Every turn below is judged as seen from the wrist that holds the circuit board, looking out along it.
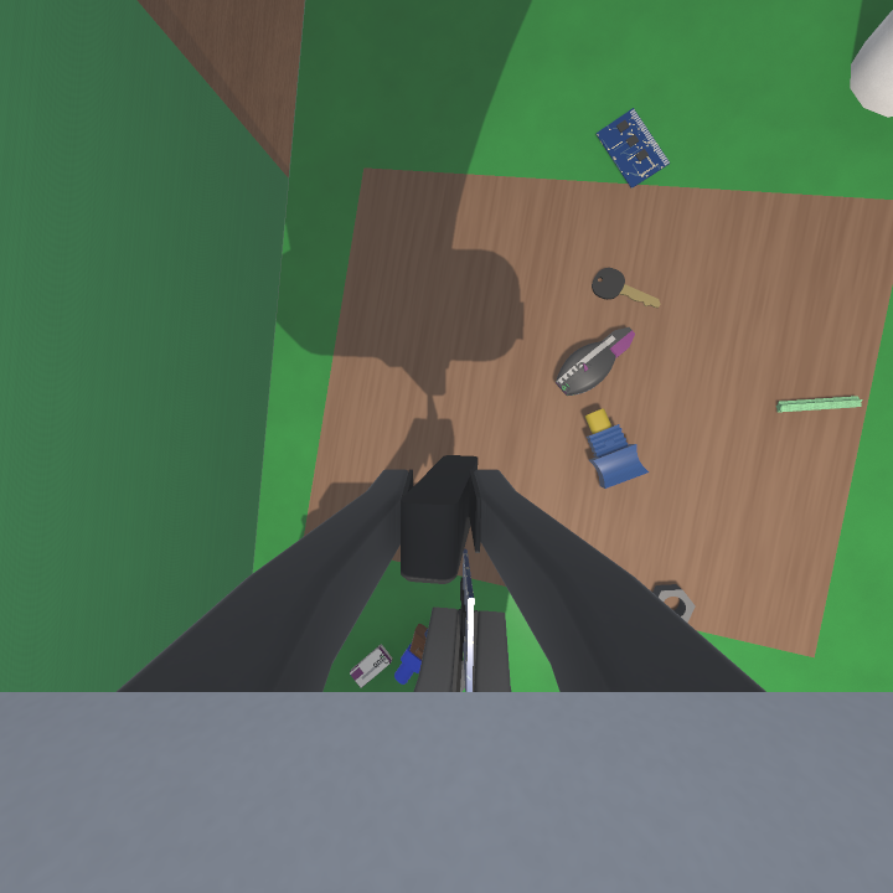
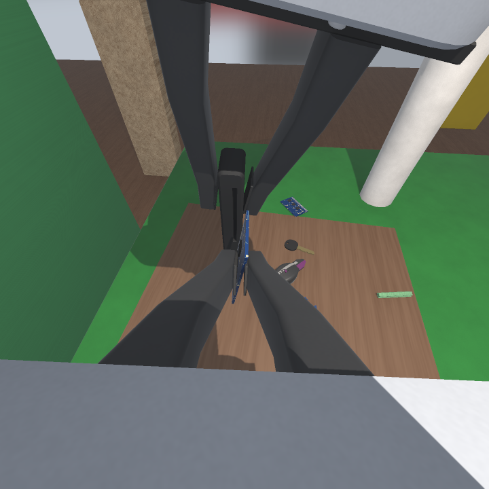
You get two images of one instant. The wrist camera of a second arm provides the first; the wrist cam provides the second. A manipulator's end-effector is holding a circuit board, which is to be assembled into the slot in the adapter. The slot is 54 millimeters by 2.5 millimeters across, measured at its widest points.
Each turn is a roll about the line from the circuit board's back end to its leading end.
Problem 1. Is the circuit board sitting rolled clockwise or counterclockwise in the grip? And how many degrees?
7 degrees clockwise
